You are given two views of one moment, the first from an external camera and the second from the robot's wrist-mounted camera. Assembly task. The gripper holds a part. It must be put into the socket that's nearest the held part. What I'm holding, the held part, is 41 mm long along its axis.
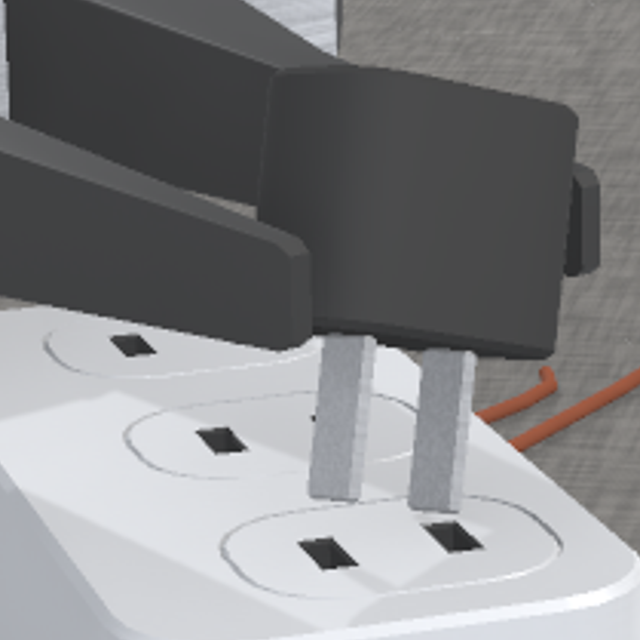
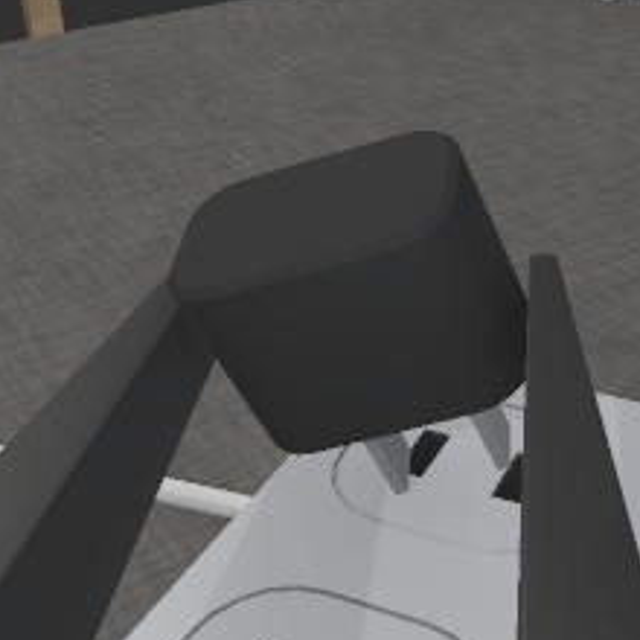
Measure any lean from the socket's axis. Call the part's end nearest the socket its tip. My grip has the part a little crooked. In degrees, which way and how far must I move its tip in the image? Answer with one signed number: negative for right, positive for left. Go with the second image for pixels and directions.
19°
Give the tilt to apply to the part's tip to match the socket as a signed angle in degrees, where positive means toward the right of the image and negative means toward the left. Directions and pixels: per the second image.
-19°
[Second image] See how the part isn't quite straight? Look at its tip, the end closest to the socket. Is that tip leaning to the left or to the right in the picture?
Right
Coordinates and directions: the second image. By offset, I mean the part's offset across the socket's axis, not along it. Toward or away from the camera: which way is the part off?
Toward the camera
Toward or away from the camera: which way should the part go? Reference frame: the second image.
Away from the camera
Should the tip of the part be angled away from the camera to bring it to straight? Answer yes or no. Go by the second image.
no
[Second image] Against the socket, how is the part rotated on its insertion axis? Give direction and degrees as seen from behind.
Anticlockwise 21°
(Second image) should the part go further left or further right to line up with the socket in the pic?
further right
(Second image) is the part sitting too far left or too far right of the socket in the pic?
too far left
